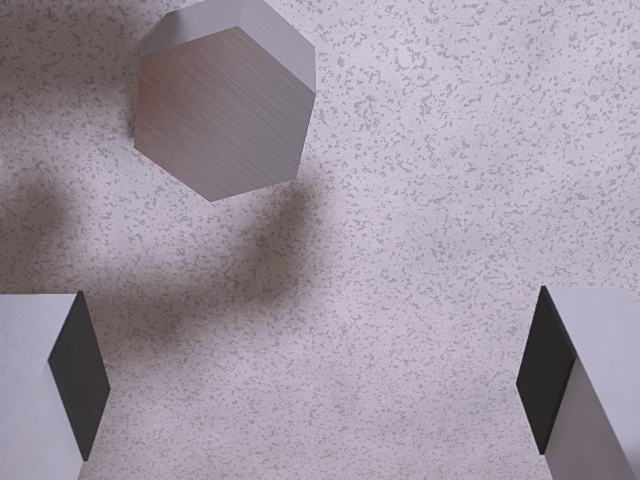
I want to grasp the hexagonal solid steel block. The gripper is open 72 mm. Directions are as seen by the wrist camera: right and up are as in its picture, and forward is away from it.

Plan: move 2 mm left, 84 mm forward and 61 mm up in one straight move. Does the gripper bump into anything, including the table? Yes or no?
No

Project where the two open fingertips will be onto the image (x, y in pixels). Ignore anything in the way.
[190, 93] and [431, 92]

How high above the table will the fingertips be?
50 mm
